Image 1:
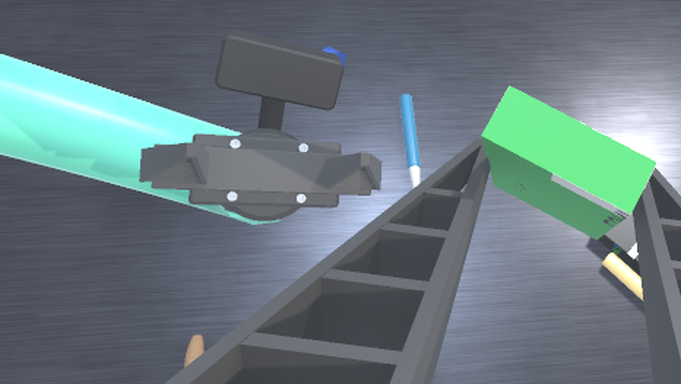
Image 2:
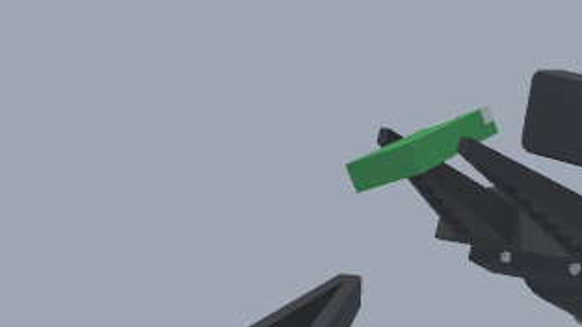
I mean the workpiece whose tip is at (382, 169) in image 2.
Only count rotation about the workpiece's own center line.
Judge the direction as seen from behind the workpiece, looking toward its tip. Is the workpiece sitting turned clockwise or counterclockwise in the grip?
clockwise

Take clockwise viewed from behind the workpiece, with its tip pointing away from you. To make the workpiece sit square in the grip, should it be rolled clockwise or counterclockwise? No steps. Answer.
counterclockwise
